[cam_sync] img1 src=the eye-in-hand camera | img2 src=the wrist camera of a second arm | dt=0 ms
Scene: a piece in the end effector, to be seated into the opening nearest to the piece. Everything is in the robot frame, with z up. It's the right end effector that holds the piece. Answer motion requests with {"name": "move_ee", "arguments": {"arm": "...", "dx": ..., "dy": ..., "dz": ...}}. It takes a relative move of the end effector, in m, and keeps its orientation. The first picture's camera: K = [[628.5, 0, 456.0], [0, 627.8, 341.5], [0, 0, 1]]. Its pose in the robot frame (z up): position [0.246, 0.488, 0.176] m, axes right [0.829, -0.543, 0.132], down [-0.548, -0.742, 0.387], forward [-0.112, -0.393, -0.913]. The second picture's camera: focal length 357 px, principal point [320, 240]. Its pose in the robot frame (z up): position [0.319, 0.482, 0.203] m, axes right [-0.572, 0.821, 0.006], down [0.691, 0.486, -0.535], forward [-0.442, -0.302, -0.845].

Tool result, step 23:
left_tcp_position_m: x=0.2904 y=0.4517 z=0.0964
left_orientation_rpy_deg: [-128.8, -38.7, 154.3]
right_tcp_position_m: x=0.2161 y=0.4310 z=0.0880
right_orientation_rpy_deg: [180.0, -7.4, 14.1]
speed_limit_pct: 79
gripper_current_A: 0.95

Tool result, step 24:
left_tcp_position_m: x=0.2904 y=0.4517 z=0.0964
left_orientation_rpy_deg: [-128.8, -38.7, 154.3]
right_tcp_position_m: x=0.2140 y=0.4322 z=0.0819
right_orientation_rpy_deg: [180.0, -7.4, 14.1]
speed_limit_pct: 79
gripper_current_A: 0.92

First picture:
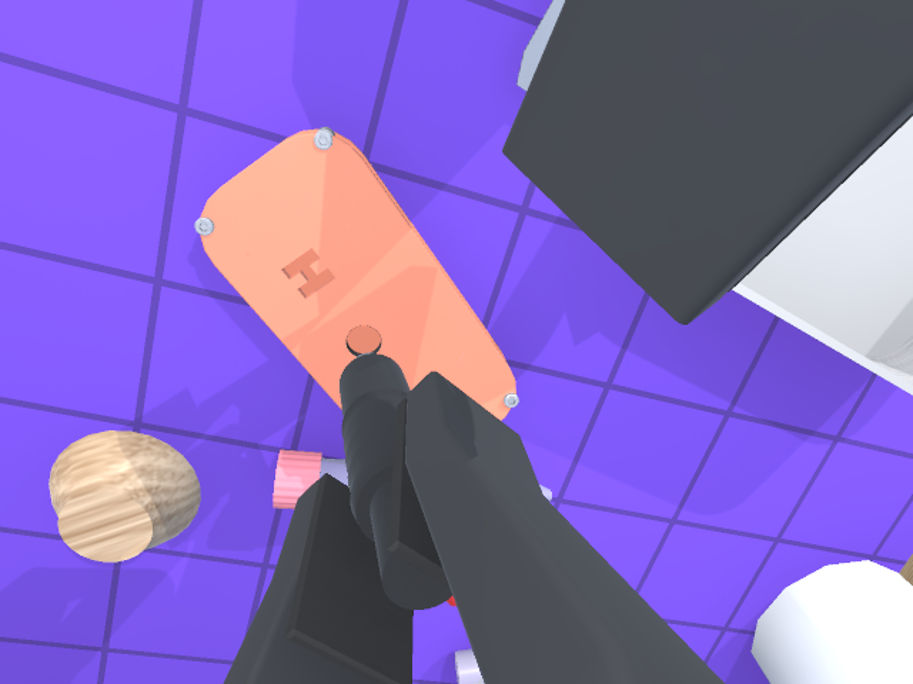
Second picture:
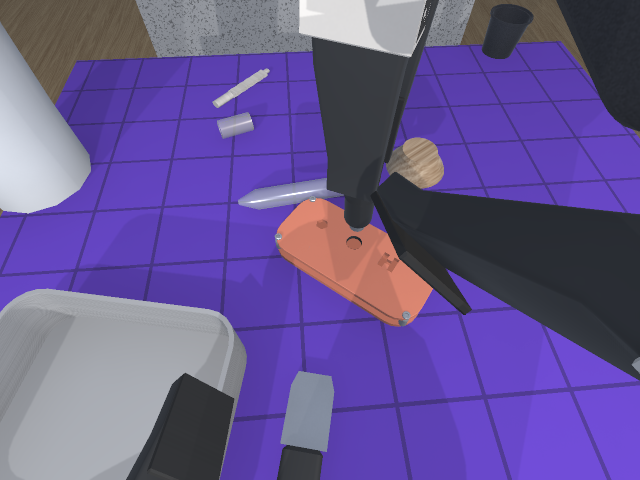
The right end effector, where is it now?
x=0.2140 y=0.4322 z=0.0819
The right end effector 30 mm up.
{"name": "move_ee", "arguments": {"arm": "right", "dx": 0.0000, "dy": 0.0000, "dz": 0.0300}}
